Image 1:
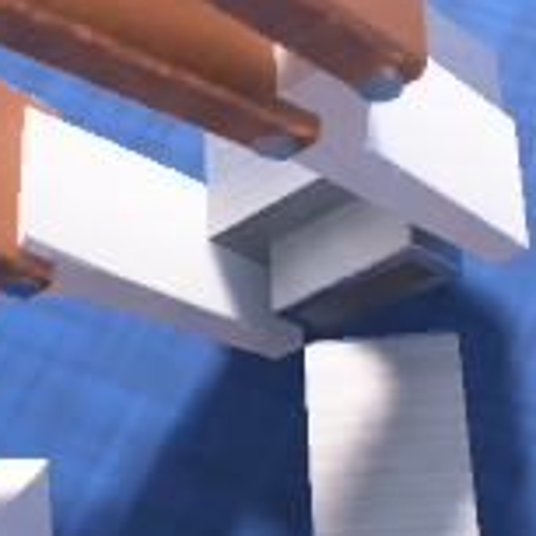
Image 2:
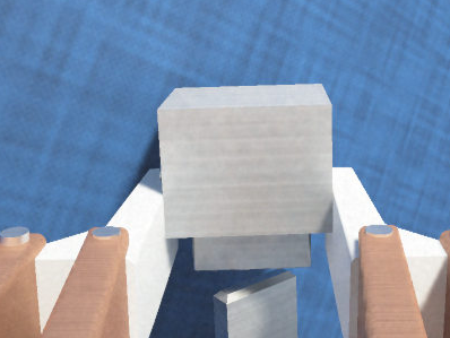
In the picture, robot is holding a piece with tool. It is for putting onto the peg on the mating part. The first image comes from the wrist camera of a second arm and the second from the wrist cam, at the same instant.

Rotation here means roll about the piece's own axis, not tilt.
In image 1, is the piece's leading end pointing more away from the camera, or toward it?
Toward
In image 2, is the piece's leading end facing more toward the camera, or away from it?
Away
